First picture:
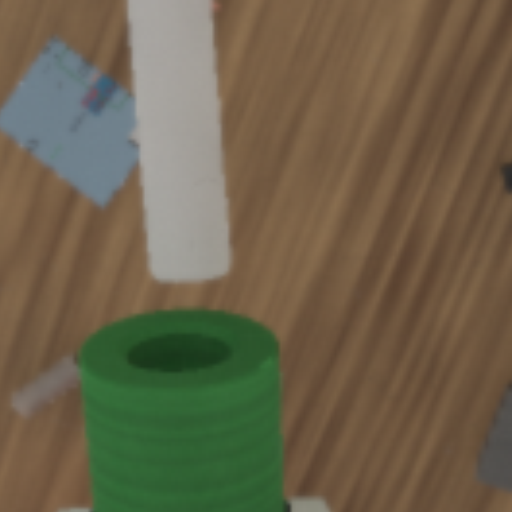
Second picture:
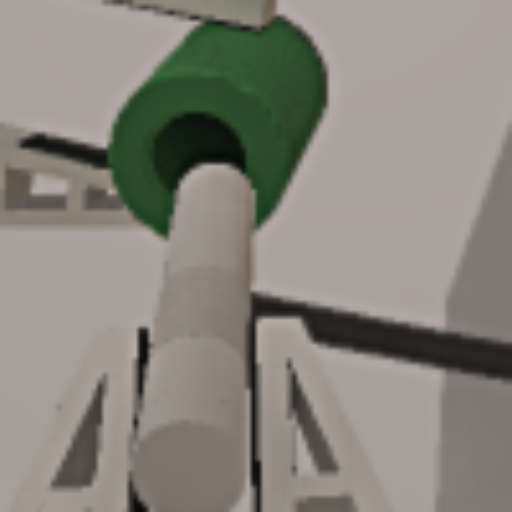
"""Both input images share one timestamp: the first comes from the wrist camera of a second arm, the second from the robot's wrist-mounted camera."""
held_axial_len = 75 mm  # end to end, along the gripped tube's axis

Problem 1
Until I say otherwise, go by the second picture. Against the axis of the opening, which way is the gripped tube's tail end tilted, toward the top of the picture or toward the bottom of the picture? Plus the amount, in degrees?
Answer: 1° up
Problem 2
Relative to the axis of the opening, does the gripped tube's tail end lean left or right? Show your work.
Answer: Leading end at (215, 198)
50 mm back along its center line: (200, 355)
If it were straight, that would be at (113, 361)
The difference has a component of 85.3 px right
At about 10.21 px/mm, that's 85.3 / 10.21 = 8.4 mm
Its tail end leans asin(8.4 / 50) = 10° that way, so its leading end points left
=> Right
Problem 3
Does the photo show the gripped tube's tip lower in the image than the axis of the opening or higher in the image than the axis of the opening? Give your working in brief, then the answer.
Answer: Leading end at (215, 198), opening at (197, 161)
Gap along the axis ≈ 7.3 mm
Pushed straight in, it lands at (226, 179)
Its miss has a component of 16.7 px toward the bottom of the picture
Scale that way ≈ 7.49 px/mm
Offset = 16.7 / 7.49 = 2.2 mm
=> Lower
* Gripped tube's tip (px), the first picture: (191, 274)
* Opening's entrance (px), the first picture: (178, 345)
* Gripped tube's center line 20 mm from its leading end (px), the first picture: (177, 104)
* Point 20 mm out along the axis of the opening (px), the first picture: (169, 181)
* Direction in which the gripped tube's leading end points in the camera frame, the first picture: [0.07, 0.99, 0.13]
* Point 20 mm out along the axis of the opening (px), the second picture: (161, 212)
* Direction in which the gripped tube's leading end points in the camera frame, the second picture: [-0.03, -0.13, 0.99]
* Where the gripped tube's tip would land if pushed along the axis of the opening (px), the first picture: (194, 331)
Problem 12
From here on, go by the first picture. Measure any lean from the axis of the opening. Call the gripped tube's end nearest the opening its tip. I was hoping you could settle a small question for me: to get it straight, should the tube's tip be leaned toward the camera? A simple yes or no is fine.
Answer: No
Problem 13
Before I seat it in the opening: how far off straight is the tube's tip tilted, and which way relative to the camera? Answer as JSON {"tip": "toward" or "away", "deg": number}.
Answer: {"tip": "toward", "deg": 10}
